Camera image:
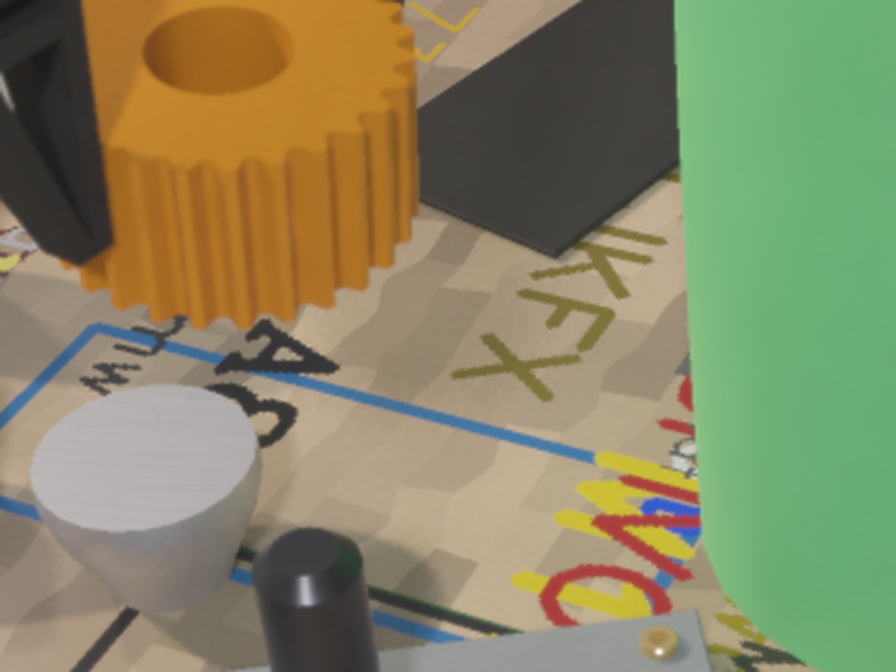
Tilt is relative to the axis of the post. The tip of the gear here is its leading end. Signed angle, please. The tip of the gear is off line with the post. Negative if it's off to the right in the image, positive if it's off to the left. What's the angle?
3.9°
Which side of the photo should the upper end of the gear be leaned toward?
The left.
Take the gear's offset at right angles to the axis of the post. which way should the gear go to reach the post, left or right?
right
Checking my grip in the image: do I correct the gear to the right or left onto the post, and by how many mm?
Right, 0.6 mm
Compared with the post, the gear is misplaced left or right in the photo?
Left
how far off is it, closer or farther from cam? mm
closer, 4.1 mm
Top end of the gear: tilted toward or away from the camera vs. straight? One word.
toward
